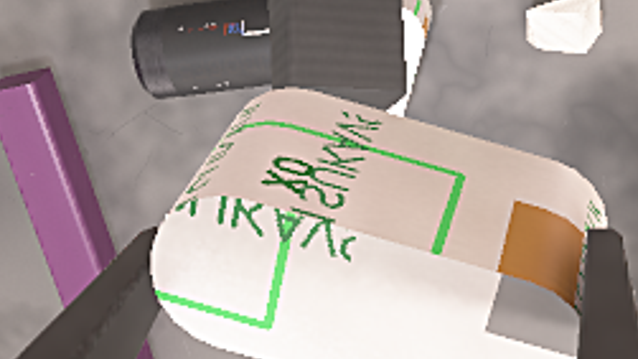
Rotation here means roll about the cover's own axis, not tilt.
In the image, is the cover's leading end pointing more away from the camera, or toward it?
away
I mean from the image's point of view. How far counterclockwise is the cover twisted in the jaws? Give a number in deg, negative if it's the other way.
-17
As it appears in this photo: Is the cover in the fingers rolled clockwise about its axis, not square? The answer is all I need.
yes
